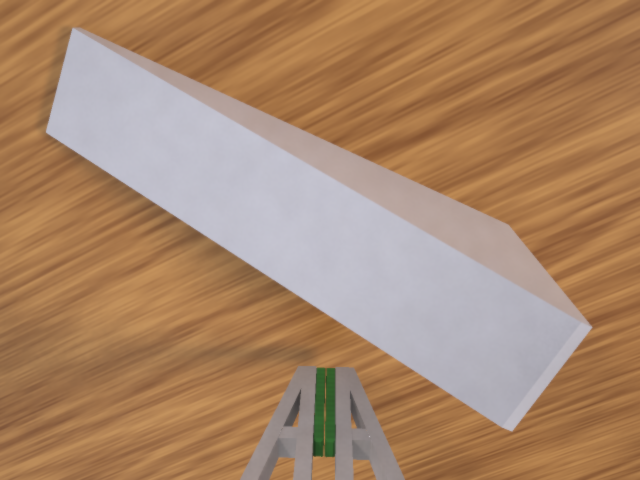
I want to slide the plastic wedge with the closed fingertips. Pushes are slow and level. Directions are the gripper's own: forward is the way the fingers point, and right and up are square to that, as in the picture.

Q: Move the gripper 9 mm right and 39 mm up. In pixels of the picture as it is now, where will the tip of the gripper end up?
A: (371, 220)

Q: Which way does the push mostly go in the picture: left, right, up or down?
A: up

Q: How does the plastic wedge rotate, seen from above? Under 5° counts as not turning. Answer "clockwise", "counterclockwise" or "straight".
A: counterclockwise
